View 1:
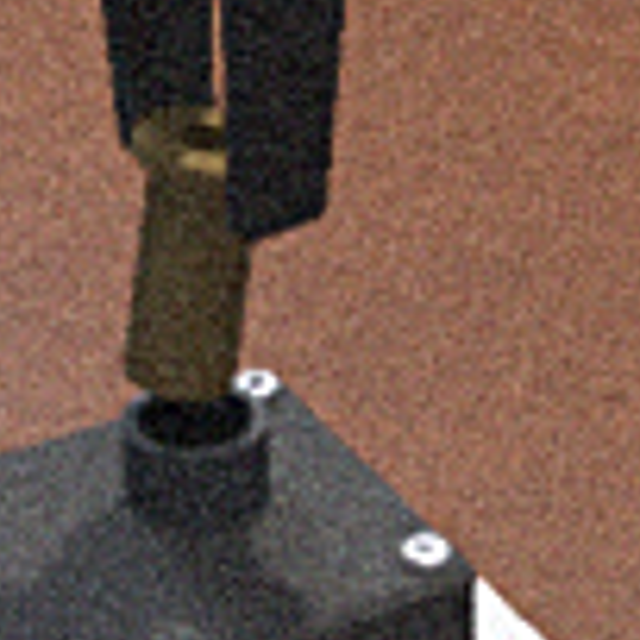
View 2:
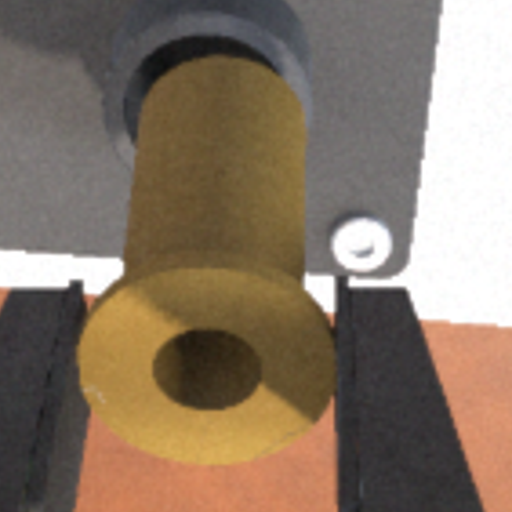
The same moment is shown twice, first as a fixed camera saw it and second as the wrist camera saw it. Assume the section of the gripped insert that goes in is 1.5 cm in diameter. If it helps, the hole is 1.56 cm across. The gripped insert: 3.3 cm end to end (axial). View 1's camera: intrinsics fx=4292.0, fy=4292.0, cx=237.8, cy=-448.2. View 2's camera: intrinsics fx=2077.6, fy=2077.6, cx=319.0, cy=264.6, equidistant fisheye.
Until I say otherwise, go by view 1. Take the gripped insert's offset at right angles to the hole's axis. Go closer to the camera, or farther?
Closer.

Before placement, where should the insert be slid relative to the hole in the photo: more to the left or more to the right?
It should be slid more to the right.

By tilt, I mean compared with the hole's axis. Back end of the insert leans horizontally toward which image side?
Right

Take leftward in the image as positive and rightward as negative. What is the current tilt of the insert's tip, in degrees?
8°

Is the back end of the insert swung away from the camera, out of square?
Yes

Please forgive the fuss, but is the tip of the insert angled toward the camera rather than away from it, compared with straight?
Yes

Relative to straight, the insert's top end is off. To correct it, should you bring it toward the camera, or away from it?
toward
